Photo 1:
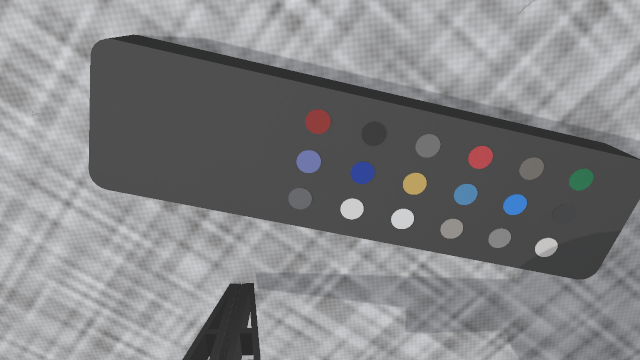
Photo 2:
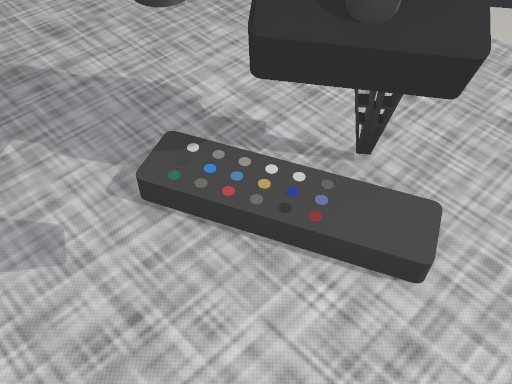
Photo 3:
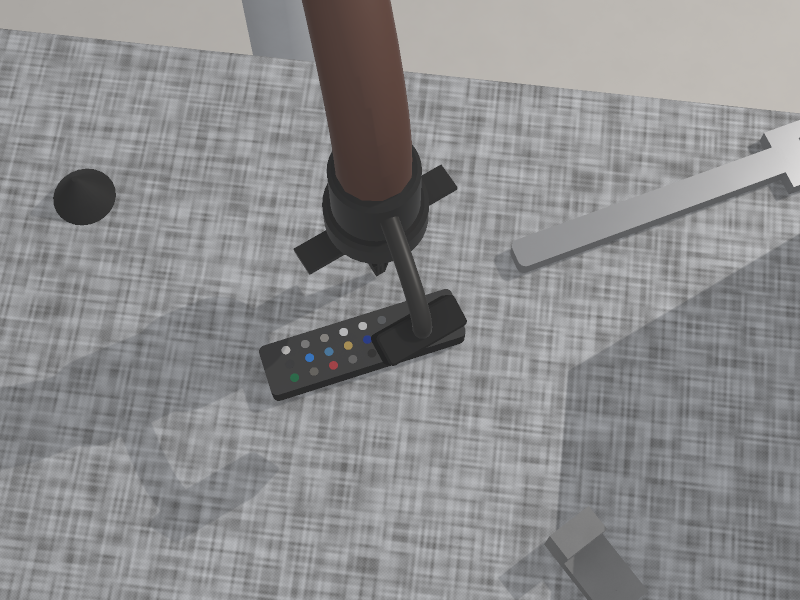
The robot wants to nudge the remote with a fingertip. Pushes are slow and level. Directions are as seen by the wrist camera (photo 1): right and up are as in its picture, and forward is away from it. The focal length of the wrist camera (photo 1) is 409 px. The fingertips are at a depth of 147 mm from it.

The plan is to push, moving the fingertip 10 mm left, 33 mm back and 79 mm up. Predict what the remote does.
It slides, and turns clockwise by about 30° (seen from above).
